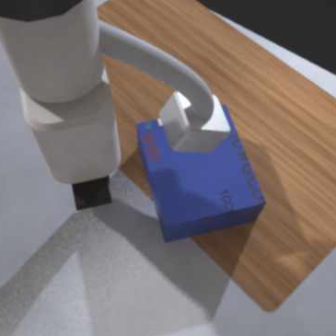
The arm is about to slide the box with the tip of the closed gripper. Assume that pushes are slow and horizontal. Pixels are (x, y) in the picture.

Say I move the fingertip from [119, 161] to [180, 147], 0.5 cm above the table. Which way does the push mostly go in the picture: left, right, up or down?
right

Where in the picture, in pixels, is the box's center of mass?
[195, 172]

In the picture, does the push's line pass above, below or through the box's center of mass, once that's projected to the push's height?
Above it

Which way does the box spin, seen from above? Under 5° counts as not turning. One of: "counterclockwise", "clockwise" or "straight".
clockwise
